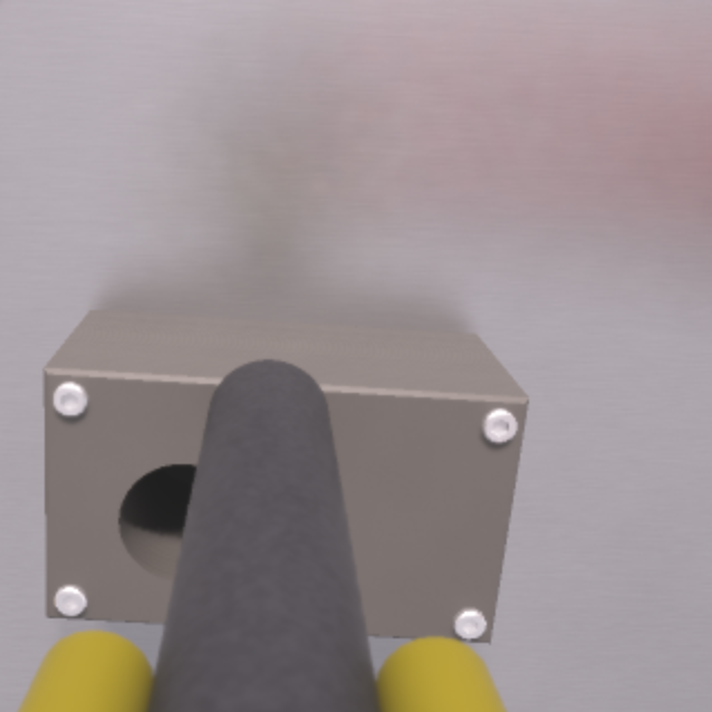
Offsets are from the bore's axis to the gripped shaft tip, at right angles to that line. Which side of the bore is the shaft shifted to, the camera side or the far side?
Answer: The camera side, 25.8 mm.

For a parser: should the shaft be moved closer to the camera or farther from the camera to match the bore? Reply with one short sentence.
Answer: It should be moved farther from the camera.

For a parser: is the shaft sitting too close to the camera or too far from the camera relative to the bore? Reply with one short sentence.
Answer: It is too close to the camera.

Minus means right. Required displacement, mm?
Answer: 13.9 mm
